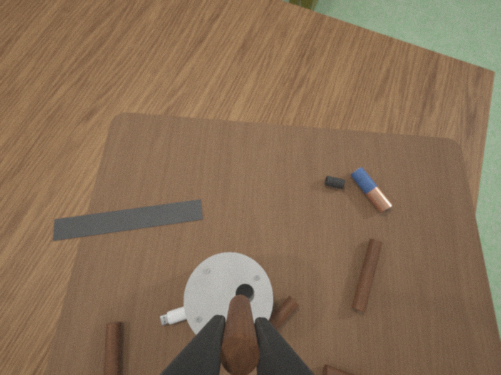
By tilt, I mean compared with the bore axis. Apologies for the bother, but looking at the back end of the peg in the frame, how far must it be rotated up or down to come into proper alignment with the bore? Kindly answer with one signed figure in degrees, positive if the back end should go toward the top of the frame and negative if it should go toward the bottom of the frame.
+5°
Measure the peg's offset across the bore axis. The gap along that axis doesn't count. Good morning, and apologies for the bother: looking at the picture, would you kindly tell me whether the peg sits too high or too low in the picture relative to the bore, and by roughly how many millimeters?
Too low, by 2.5 mm
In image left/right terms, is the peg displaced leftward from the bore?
Yes
